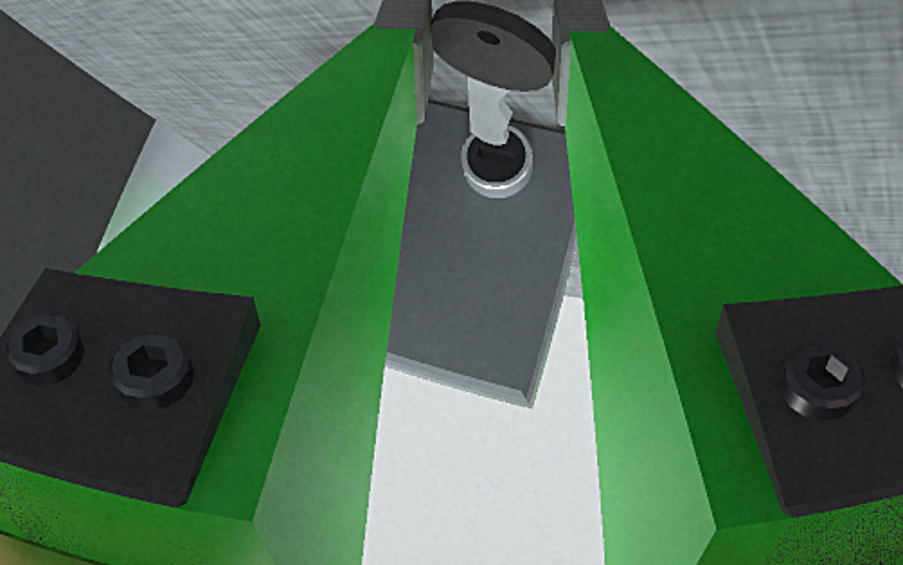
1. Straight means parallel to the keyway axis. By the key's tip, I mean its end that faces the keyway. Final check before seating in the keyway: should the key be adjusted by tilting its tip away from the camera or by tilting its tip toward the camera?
It should be adjusted by tilting its tip 3° toward the camera.
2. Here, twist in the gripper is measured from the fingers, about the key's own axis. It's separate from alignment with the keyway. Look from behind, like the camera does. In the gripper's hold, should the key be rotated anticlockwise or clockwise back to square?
It should be rotated anticlockwise by 19 degrees.
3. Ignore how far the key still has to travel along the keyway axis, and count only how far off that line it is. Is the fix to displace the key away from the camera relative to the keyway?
Yes
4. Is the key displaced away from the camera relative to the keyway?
No
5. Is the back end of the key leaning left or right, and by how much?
Right, 4°
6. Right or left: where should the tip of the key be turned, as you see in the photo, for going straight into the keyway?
right
